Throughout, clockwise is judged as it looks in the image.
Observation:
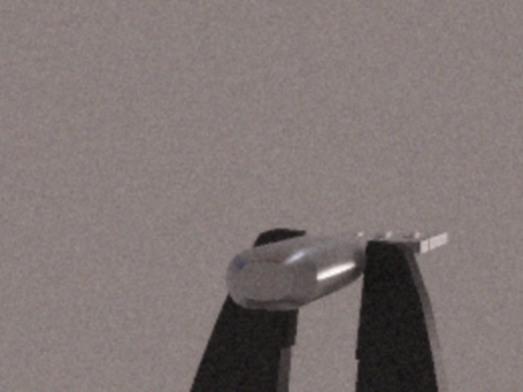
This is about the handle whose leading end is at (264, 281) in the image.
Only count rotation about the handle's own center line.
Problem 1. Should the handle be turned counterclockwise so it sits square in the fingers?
no
